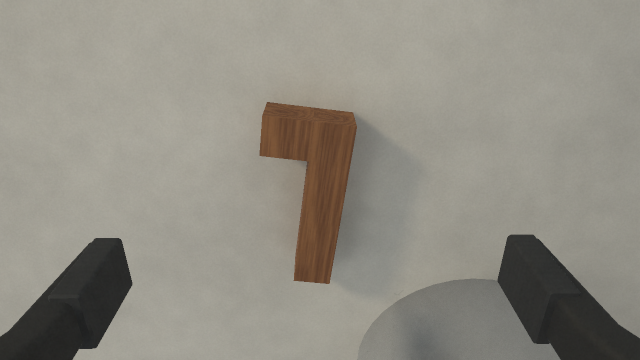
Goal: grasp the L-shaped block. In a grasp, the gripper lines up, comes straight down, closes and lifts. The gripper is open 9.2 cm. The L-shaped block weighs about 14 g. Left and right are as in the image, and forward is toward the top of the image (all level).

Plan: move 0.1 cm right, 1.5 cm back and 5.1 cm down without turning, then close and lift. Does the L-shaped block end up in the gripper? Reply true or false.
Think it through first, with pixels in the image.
Open fingertips: (193, 208) and (443, 206)
Their height above the table: 2.5 cm
Way in: clear.
Between the pads: nothing. They close 0.8 cm short of it.
Answer: false

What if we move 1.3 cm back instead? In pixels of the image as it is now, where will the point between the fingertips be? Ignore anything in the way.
(315, 299)

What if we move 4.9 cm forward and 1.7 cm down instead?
(314, 41)

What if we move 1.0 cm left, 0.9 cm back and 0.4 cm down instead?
(277, 278)

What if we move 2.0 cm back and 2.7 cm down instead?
(315, 260)

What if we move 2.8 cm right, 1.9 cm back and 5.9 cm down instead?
(386, 206)

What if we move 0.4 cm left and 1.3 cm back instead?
(299, 301)

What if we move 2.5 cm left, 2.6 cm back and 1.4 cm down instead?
(233, 300)
